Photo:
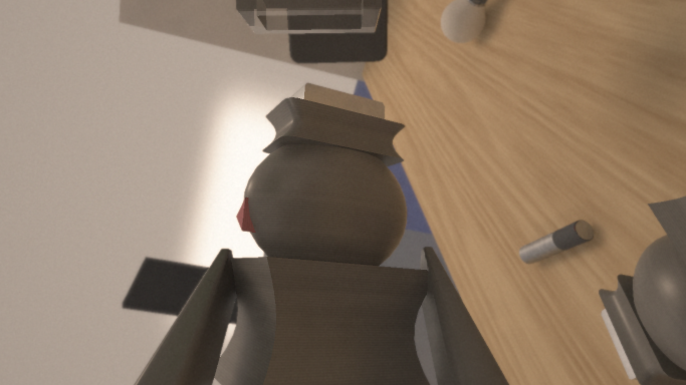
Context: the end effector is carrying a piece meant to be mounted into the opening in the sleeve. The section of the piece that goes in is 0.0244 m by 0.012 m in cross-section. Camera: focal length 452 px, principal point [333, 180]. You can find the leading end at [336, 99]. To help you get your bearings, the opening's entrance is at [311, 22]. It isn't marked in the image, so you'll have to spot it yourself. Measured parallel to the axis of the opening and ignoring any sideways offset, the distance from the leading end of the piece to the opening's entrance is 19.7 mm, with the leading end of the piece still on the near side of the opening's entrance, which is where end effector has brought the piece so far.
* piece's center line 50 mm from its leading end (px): [324, 280]
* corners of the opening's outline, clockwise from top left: [256, 15], [363, 14], [361, 29], [266, 30]
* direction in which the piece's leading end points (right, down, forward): [0.07, -0.98, 0.21]
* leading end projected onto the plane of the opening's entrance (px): [336, 28]
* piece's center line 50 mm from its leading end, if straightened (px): [337, 273]
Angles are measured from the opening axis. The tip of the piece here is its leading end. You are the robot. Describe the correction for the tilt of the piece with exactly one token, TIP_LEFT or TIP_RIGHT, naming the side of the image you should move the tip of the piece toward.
TIP_LEFT
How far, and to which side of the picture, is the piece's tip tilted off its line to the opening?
4° to the right
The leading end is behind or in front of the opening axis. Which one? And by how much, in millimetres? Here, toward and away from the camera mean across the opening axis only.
behind, 5 mm
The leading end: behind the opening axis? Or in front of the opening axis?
behind
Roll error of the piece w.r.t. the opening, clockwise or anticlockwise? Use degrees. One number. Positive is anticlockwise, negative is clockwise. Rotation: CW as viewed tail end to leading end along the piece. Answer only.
-28
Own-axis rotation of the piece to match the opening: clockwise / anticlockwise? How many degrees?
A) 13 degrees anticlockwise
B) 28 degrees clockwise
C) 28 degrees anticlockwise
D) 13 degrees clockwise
C
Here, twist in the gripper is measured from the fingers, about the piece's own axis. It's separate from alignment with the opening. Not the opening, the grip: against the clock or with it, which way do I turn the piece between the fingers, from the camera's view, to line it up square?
against
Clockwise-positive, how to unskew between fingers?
-28°
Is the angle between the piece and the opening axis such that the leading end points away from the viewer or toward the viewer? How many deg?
away, 16 degrees
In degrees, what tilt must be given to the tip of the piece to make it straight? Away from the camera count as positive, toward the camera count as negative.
-16°
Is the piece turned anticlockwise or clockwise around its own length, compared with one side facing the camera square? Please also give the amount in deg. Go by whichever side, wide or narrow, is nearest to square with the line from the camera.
clockwise, 26 degrees
